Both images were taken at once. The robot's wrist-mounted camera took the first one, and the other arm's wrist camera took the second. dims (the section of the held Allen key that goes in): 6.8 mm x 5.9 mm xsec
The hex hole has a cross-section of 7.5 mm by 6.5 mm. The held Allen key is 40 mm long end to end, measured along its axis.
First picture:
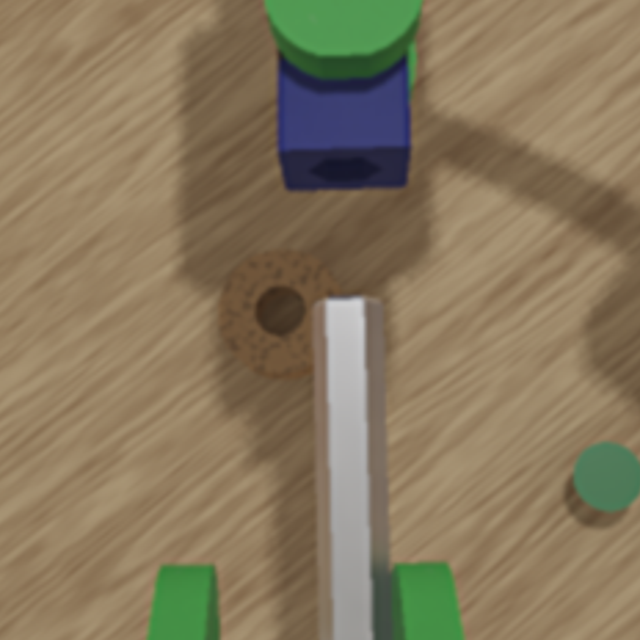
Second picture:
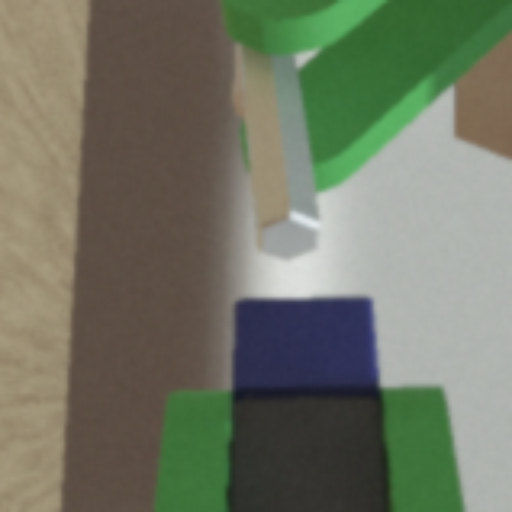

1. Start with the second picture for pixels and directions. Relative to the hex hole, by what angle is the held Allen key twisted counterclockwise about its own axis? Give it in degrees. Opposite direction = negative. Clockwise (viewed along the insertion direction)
4.8
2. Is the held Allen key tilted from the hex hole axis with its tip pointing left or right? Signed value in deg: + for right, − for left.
4.4
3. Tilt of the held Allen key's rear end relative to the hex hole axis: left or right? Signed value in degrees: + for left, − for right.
4.4
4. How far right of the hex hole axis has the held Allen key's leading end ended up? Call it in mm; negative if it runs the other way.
-1
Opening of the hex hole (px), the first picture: (345, 170)
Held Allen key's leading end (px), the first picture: (347, 300)
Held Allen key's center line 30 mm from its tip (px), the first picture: (355, 620)
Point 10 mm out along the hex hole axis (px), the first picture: (347, 268)
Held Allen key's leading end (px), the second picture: (289, 240)
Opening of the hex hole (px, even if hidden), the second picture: (304, 346)
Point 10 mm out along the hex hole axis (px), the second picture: (302, 262)
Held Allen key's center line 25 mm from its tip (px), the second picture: (269, 81)
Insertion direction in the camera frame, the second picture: [0.00, 0.64, -0.77]
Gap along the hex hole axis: 13 mm
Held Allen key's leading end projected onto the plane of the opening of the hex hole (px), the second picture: (290, 346)
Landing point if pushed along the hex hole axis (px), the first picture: (345, 174)
